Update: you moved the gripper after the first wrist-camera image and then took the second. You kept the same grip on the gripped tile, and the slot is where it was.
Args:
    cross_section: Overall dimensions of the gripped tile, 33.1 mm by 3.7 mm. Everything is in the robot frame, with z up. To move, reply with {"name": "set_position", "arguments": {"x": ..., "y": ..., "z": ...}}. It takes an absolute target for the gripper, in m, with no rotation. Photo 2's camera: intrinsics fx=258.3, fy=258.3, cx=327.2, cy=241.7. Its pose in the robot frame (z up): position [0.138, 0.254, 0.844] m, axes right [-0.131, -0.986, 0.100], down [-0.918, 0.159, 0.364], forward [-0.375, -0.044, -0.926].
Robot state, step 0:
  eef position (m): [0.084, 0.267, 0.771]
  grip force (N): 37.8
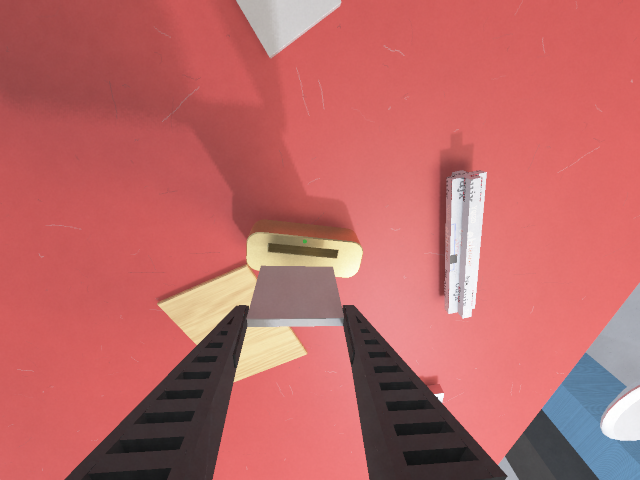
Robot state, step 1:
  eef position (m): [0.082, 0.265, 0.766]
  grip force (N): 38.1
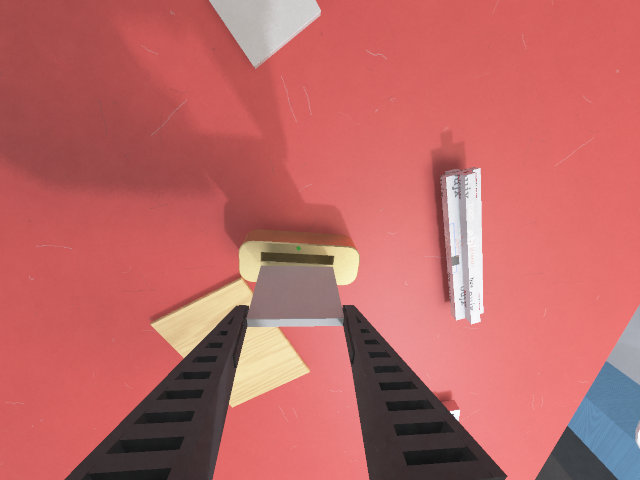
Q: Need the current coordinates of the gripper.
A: [0.082, 0.265, 0.766]
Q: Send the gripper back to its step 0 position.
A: {"name": "set_position", "arguments": {"x": 0.084, "y": 0.267, "z": 0.771}}
